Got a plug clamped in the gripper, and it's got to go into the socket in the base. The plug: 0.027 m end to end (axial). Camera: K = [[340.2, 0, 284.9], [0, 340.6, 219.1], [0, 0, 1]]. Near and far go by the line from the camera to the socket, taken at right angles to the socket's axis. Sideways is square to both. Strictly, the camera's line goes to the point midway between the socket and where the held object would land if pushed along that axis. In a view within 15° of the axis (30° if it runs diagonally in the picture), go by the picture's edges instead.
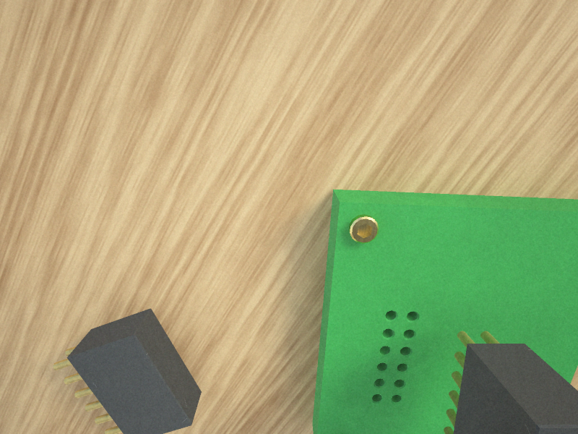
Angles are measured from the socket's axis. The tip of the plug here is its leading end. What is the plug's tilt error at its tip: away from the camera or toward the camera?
The tip is off by 3.9° away from the camera.
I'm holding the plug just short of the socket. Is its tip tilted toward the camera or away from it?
Away from the camera.
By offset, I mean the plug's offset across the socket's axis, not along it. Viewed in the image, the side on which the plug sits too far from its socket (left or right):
Right
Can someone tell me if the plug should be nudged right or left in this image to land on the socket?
It should be nudged left.
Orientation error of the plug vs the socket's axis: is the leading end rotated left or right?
Left
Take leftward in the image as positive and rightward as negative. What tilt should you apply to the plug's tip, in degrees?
-2.6°
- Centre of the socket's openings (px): (394, 360)
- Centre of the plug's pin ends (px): (465, 384)
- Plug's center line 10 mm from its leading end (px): (491, 420)
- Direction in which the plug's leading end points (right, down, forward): [0.00, -0.25, 0.97]
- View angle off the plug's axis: 46.6°
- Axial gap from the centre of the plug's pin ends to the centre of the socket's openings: 7.6 mm
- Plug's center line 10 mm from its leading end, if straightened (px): (490, 424)
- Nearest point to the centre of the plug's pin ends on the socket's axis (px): (403, 384)
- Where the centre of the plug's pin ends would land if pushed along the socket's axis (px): (450, 360)
